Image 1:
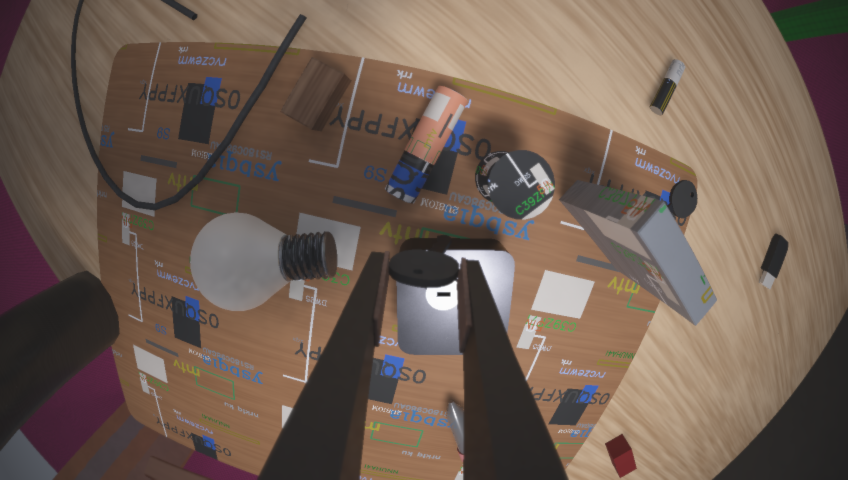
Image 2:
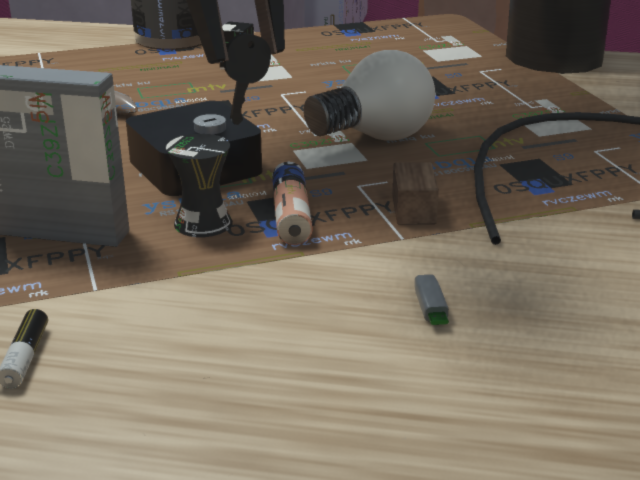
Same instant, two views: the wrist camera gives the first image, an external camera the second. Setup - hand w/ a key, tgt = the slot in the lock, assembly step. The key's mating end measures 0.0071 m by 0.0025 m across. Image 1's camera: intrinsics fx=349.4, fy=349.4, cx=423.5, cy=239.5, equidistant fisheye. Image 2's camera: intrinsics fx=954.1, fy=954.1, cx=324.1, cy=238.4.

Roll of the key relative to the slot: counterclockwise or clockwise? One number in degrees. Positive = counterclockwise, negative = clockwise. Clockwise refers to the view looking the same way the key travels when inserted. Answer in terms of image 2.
-4
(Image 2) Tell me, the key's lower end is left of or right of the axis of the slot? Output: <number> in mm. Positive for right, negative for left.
15
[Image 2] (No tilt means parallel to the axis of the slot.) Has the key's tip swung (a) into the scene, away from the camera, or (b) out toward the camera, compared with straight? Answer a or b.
b
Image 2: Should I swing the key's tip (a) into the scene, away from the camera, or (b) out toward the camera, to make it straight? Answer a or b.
a
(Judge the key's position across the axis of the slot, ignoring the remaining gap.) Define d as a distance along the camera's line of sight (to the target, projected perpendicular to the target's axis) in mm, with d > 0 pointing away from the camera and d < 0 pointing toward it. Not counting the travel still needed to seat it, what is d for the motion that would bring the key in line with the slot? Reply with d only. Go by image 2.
30
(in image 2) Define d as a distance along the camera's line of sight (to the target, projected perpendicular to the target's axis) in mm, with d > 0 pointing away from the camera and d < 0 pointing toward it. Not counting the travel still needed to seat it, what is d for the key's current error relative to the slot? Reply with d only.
-30
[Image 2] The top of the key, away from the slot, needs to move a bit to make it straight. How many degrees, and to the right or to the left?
13° to the left
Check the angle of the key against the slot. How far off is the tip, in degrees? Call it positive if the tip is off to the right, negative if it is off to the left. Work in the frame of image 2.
-13°
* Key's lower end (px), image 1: (445, 237)
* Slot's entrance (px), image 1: (443, 294)
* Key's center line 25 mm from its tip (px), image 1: (432, 256)
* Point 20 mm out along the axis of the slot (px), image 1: (445, 310)
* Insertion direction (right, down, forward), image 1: [0.00, -0.25, 0.97]
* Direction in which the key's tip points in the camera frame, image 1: [0.28, -0.32, 0.90]
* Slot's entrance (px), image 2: (209, 120)
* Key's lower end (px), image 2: (235, 124)
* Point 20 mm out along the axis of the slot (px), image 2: (207, 87)
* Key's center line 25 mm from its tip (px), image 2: (243, 79)
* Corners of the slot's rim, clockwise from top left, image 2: (202, 120), (214, 118), (216, 119), (204, 122)
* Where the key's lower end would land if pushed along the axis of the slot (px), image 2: (236, 139)
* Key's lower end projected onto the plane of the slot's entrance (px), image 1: (444, 233)
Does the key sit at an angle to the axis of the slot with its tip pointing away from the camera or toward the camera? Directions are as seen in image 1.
Toward
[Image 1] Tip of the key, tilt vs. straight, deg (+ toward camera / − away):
2°
